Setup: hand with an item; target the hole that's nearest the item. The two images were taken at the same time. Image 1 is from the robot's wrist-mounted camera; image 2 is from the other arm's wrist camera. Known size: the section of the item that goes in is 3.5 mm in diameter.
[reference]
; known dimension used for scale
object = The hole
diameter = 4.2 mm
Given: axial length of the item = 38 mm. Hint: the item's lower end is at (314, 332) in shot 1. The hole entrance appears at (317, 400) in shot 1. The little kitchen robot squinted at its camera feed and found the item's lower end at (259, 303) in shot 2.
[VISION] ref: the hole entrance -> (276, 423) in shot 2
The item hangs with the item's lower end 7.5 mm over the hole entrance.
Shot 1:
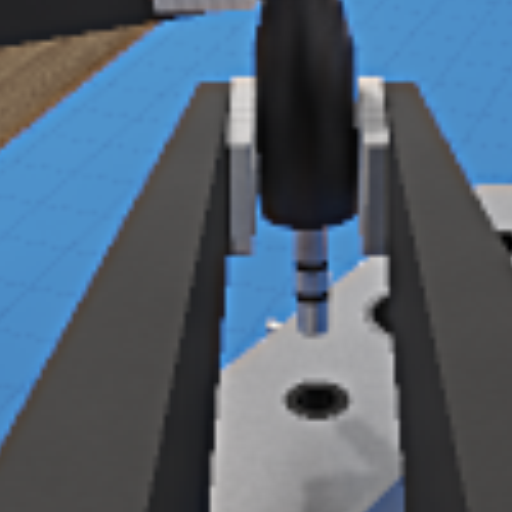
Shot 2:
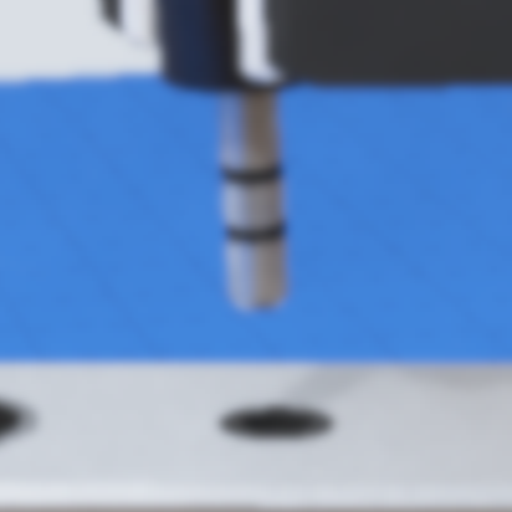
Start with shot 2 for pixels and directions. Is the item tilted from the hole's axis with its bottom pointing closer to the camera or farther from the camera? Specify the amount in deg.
4° farther
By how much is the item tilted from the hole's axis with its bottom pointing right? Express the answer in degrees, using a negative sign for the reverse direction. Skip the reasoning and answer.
2
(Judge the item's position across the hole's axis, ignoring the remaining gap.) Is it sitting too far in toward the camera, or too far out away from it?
Too far in toward the camera
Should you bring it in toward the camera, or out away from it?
Out away from it
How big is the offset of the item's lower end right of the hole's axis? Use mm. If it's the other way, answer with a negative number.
-0.9
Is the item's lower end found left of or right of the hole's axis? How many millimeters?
0.9 mm left
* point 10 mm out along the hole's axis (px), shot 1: (317, 318)
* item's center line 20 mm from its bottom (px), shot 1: (307, 153)
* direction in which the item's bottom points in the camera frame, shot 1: [0.03, 0.94, 0.35]
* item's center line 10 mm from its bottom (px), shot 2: (250, 138)
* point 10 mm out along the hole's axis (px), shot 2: (274, 258)
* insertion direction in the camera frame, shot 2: [0.03, 0.98, 0.19]
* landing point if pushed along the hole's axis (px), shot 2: (260, 428)
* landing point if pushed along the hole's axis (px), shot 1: (314, 392)
